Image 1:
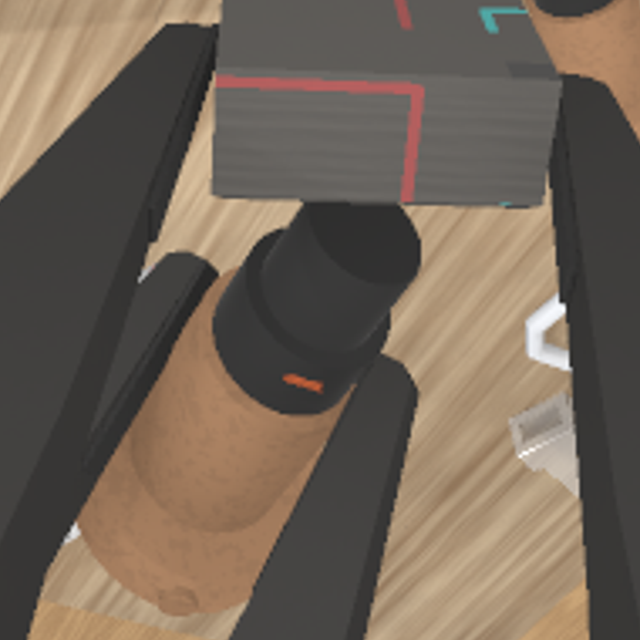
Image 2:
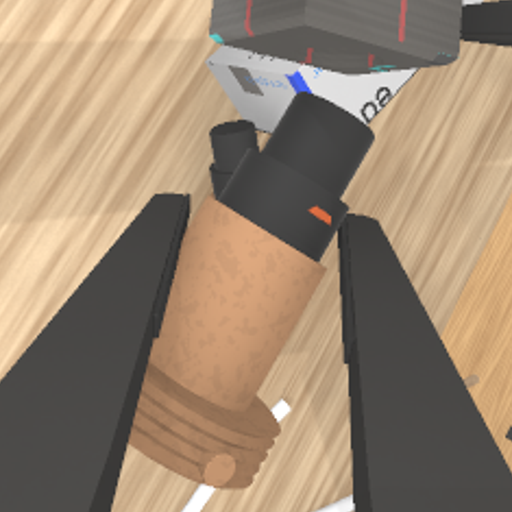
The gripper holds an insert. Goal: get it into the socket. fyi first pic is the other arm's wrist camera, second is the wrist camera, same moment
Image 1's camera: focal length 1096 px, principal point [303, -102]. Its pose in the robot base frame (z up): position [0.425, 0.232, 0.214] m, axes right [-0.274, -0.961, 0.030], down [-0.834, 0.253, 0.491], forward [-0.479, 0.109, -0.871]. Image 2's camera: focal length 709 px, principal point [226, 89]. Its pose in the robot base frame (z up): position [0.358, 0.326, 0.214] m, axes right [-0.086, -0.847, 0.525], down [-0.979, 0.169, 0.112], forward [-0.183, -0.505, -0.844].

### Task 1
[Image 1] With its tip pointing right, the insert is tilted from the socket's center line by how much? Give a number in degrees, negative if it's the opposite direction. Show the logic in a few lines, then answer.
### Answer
Tip at [365, 229]
50 mm back along its center line: [205, 449]
If it were straight, that would be at [336, 547]
The difference has a component of 142.6 px left
At about 7.35 px/mm, that's 142.6 / 7.35 = 19.4 mm
Its rear end leans asin(19.4 / 50) = 23° that way, so its tip points right
Answer: +23
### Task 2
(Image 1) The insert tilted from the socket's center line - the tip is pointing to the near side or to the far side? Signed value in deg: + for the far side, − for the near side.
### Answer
-10
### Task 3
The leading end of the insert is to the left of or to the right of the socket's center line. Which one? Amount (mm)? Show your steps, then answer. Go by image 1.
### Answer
Tip at [365, 229], socket at [390, 134]
Gap along the axis ≈ 10.7 mm
Pushed straight in, it lands at [373, 150]
Its miss has a component of 15.2 px left
Scale that way ≈ 8.69 px/mm
Offset = 15.2 / 8.69 = 1.7 mm
Answer: 1.7 mm left
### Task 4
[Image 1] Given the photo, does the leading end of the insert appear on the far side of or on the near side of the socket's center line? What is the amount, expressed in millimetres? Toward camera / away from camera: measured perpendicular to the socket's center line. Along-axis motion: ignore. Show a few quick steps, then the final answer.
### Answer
Image 1: tip at [365, 229], socket at [390, 134]
Image 2: tip at [336, 114], socket at [337, 58]
Let g be the gap along the axis, d the offset away from image 1's camera, and s the offset to the right in image 1
s ≈ -1.7 mm
In image 1 it looks 11.2 mm out along the axis: 0.86 g - 0.52 d = 11.2
In image 2 it looks 9.6 mm out along the axis: 0.98 g + 0.17 d + 0.11 s = 9.6
Solving: g = 10.7 mm, d = -3.9 mm
Answer: 3.9 mm to the near side
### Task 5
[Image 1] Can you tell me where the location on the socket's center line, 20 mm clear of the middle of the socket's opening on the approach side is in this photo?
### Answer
[376, 275]
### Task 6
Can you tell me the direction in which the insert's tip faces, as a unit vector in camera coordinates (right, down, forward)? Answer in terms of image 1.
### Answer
[0.42, -0.76, -0.49]
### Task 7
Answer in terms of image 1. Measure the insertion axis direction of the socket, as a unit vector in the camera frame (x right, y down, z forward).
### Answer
[0.06, -0.94, -0.33]
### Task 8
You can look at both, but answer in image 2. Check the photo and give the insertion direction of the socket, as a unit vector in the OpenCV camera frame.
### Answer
[0.11, -0.98, 0.14]
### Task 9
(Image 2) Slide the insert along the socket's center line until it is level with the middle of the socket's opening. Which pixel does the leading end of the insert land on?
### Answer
[341, 53]
